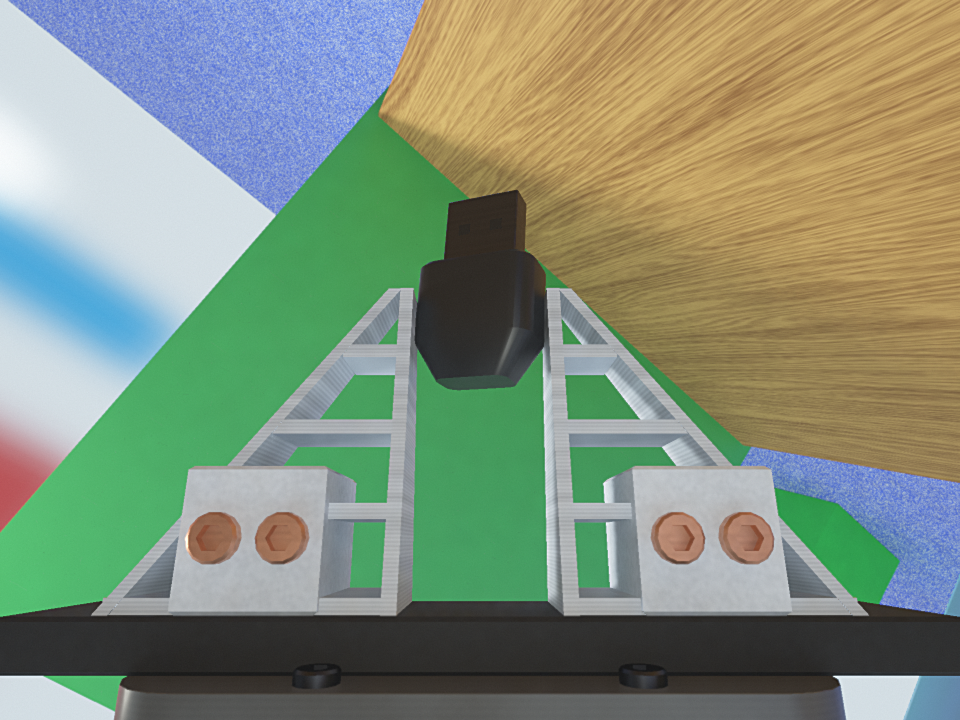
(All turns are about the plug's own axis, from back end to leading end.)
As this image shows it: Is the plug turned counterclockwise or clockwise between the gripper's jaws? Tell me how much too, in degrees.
Counterclockwise, 23°

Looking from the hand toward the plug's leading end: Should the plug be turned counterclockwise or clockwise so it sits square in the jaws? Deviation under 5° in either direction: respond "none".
Clockwise

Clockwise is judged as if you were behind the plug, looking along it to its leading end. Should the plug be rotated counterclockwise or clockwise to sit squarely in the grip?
Clockwise

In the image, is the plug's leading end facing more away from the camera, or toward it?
Away
